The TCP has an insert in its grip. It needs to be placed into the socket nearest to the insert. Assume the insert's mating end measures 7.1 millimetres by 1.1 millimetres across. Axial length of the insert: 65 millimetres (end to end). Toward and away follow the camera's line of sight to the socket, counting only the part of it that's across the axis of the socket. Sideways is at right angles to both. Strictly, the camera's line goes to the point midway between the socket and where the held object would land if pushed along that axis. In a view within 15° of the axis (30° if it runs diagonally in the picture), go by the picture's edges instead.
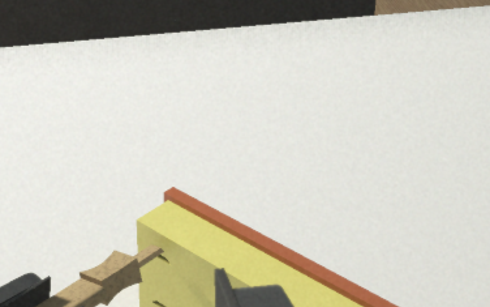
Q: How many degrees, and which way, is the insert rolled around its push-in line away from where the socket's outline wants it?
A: 14° counterclockwise.
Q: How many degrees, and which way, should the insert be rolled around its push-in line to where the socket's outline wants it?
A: 14° clockwise.
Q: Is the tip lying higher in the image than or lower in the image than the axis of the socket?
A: higher
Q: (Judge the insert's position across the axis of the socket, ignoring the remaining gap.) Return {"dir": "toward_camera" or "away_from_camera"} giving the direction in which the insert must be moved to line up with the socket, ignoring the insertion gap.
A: {"dir": "away_from_camera"}
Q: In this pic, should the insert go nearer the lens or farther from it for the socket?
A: Farther
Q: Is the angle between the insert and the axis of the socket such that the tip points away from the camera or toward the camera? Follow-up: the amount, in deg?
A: 0 degrees
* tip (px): (156, 247)
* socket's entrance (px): (160, 257)
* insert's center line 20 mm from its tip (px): (108, 278)
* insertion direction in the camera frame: [0.69, -0.37, 0.62]
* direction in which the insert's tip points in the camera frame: [0.69, -0.37, 0.62]
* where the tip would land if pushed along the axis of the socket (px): (159, 245)
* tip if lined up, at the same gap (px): (158, 258)
